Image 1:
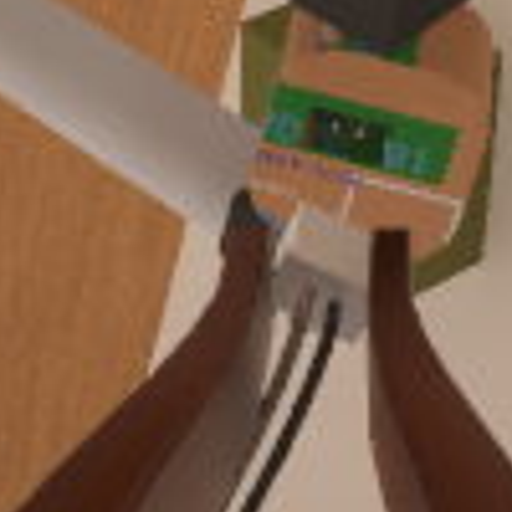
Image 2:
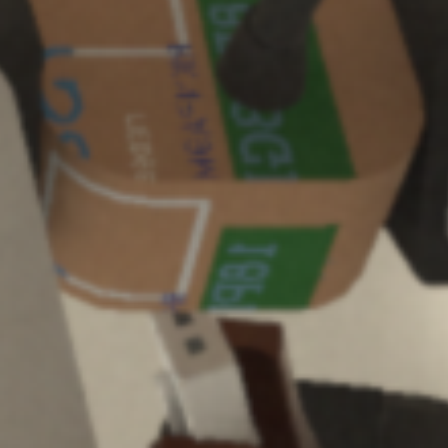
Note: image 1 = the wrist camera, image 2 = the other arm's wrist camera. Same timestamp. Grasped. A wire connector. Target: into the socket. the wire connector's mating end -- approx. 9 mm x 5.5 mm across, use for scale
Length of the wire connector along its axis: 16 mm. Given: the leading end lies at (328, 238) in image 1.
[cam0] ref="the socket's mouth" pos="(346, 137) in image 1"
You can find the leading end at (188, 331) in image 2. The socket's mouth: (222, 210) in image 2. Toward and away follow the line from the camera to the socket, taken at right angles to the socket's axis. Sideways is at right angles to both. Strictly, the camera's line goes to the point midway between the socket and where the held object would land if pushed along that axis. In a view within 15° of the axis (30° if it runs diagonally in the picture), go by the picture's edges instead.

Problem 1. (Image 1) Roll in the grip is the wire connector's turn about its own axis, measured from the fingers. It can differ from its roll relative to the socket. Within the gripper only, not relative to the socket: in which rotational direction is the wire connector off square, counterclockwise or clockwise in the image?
Clockwise
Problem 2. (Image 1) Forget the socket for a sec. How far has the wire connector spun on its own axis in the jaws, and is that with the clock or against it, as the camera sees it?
28 degrees with the clock
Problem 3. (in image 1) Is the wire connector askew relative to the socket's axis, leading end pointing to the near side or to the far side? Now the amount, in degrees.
16 degrees to the far side
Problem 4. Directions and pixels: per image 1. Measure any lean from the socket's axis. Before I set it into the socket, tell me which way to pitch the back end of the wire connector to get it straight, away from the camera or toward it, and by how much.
Away from the camera by 16°
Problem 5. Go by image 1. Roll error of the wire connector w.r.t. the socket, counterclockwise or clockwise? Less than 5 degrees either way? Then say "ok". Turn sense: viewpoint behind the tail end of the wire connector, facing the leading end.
Clockwise
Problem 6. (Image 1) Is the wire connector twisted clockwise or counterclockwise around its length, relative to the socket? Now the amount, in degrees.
13 degrees clockwise
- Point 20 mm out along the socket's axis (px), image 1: (327, 242)
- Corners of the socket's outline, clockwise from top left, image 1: (312, 105), (394, 126), (380, 168), (299, 147)
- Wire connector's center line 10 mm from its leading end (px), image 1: (323, 275)
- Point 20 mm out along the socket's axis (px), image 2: (186, 333)
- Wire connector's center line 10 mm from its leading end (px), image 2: (203, 383)
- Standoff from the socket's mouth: 19 mm
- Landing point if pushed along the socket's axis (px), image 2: (223, 210)
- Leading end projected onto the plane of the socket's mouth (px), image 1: (346, 136)
